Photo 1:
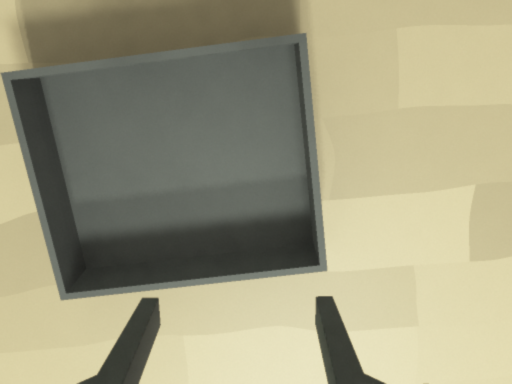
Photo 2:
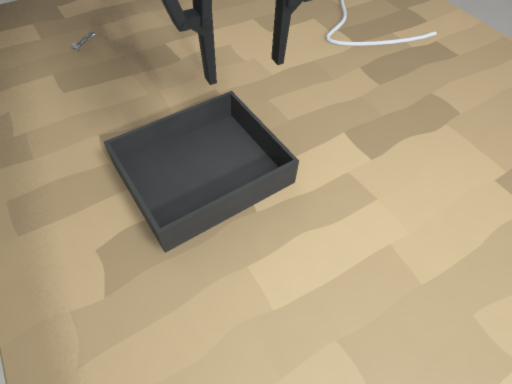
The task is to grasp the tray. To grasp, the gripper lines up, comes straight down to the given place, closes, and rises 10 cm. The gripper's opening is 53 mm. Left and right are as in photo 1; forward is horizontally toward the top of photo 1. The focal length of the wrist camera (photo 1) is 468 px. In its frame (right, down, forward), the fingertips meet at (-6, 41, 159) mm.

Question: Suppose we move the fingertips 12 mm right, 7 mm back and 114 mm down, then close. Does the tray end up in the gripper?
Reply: No

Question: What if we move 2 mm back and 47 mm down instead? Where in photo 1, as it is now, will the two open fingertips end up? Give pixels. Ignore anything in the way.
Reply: (182, 260) and (302, 259)
